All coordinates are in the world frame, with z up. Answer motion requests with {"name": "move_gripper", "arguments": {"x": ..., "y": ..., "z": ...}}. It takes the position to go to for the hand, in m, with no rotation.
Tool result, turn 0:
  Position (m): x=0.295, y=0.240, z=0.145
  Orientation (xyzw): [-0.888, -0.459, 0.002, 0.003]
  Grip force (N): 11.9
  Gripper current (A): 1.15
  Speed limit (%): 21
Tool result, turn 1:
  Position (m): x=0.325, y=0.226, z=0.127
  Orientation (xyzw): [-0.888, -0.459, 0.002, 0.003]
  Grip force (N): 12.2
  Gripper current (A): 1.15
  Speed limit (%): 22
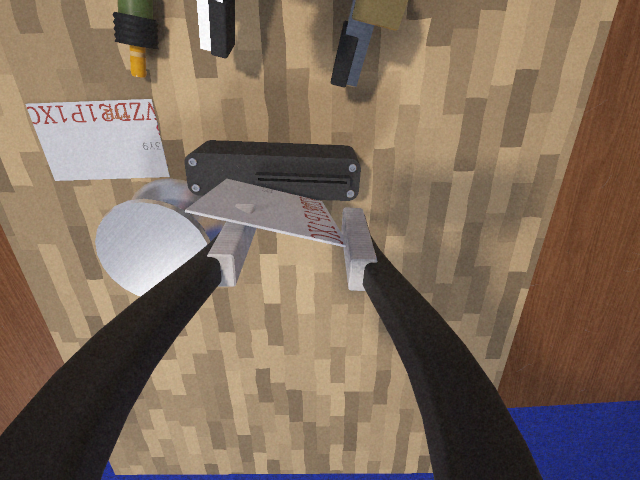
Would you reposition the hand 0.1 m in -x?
{"name": "move_gripper", "arguments": {"x": 0.225, "y": 0.226, "z": 0.127}}
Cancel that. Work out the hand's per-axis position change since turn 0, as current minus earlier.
x=0.030, y=-0.014, z=-0.018
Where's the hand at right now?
x=0.325, y=0.226, z=0.127
